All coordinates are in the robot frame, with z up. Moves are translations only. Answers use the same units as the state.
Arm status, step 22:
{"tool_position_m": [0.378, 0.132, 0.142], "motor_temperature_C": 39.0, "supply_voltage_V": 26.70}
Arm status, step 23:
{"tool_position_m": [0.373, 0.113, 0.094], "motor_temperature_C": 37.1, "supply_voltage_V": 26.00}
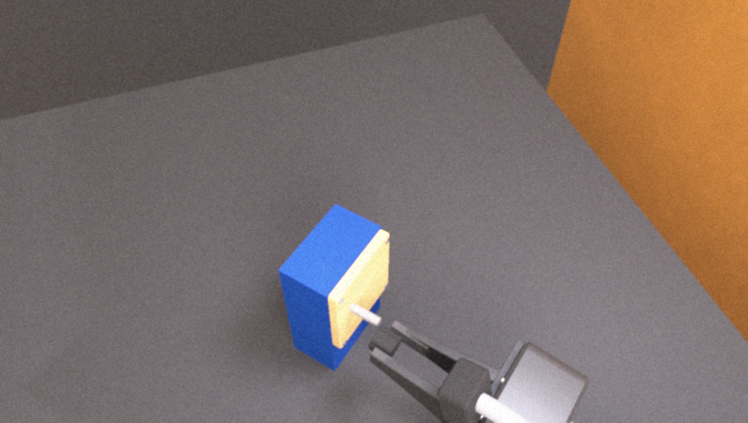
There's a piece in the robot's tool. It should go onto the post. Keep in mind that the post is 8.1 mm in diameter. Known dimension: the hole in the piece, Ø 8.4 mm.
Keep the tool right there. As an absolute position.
[0.373, 0.113, 0.094]
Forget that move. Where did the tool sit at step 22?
[0.378, 0.132, 0.142]
